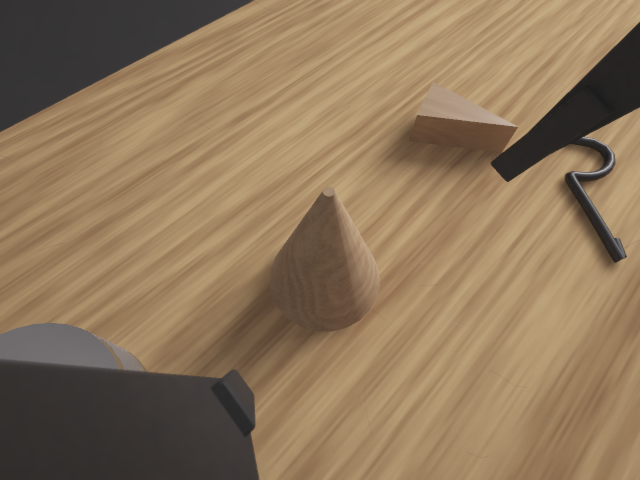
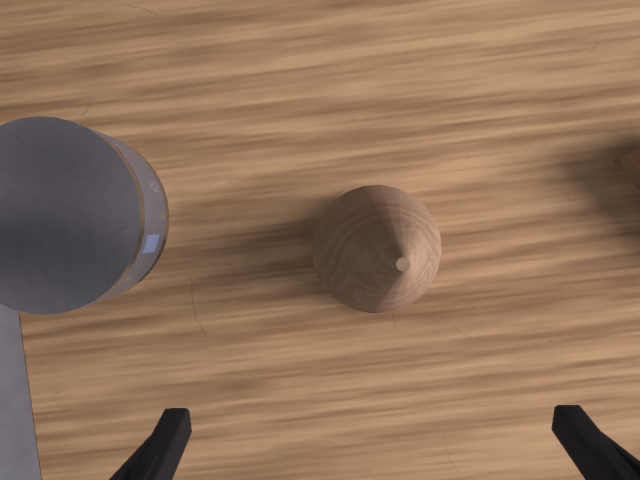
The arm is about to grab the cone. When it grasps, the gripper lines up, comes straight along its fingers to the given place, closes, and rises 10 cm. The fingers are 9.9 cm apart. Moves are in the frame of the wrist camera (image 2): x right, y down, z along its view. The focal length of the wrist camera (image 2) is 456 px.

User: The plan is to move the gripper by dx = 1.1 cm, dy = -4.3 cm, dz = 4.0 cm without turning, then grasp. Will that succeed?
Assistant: Yes

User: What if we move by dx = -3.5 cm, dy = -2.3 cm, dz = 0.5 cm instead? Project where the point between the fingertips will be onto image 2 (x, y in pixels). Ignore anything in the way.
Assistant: (245, 331)

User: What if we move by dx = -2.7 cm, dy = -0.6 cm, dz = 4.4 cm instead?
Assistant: (283, 355)
